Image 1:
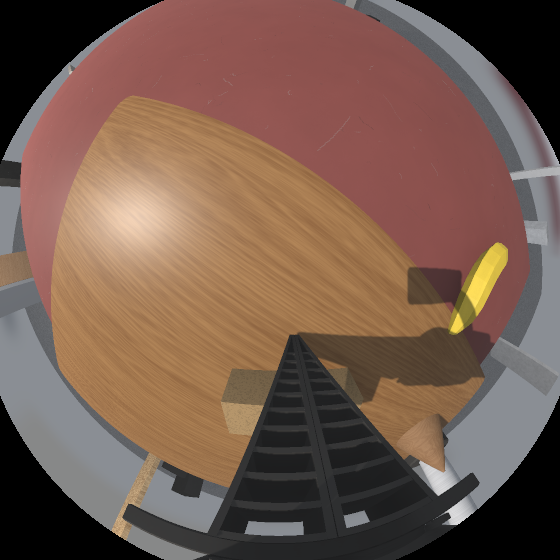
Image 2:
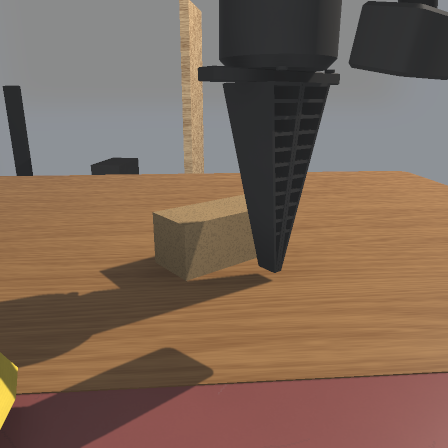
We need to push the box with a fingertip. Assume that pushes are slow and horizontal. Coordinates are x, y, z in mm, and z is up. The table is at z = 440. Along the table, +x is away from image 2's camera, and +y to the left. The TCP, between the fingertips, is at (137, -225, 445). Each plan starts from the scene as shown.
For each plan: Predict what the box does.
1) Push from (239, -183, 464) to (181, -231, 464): It slides, and turns clockwise by about 40° (seen from above).
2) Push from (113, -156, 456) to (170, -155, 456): It slides, and turns clockwise by about 20° (seen from above).
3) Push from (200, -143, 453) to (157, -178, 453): It slides, and turns counterclockwise by about 25° (seen from above).
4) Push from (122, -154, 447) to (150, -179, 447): It slides along with almost no turn.
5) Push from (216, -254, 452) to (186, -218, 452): It slides along with almost no turn.
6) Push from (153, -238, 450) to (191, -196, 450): It slides, and turns counterclockwise by about 45° (seen from above).
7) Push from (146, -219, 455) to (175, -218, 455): It slides, and turns counterclockwise by about 25° (seen from above).
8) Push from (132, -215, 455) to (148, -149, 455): It slides, and turns clockwise by about 35° (seen from above).
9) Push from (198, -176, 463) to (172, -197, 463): It slides along with almost no turn.
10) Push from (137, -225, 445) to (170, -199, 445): It slides along with almost no turn.
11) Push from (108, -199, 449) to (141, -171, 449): It slides, and turns clockwise by about 20° (seen from above).
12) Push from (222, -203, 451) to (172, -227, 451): It slides, and turns clockwise by about 45° (seen from above).
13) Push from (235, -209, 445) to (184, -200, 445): It slides, and turns clockwise by about 10° (seen from above).
